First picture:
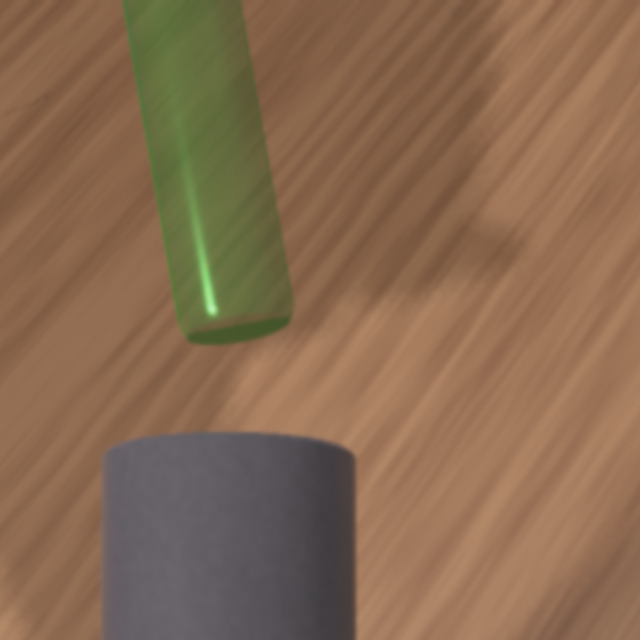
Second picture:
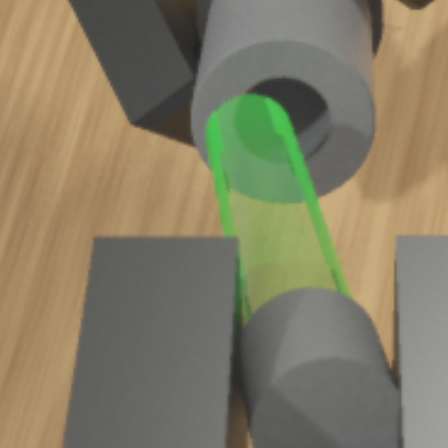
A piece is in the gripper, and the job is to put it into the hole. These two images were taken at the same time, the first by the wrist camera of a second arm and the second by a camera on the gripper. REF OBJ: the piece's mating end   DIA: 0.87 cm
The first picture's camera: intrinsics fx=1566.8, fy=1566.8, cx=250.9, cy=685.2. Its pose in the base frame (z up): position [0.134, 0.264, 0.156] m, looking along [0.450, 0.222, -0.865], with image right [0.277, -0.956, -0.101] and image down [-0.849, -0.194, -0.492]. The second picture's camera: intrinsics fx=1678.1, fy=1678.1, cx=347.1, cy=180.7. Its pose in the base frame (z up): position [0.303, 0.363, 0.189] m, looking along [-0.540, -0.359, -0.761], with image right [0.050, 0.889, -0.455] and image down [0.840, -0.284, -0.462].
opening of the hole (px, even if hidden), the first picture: (228, 454)
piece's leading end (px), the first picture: (238, 329)
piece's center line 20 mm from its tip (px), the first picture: (192, 66)
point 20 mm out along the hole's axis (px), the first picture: (228, 194)
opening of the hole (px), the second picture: (283, 123)
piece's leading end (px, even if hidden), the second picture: (248, 133)
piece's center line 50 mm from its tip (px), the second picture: (309, 358)
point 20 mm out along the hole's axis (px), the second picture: (277, 211)
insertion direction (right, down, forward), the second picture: [-0.01, -0.45, 0.89]
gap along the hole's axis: 8.5 mm
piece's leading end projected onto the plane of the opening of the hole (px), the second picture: (251, 98)
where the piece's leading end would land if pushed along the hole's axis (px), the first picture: (238, 444)
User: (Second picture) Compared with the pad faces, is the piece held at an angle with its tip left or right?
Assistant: left
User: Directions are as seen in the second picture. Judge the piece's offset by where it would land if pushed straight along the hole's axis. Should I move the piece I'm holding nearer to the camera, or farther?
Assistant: I should move it farther.
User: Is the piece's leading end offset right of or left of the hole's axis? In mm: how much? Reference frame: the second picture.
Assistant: left, 3.5 mm
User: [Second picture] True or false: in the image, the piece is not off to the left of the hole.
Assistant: False
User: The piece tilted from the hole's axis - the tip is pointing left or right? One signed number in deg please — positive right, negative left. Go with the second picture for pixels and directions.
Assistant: -7
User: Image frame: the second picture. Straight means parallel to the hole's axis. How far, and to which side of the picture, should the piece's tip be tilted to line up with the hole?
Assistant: 7° to the right
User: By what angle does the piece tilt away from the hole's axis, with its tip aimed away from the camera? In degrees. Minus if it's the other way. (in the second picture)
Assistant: 7
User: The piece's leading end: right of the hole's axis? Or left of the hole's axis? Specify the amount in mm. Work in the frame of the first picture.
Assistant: right, 0.8 mm
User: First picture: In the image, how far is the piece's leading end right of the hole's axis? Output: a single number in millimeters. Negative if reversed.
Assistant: 0.8
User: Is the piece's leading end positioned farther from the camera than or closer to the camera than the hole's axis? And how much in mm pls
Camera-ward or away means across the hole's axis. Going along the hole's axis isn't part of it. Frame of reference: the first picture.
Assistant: closer, 4.2 mm
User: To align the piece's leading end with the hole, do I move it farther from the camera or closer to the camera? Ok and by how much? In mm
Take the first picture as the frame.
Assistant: farther, 4.2 mm
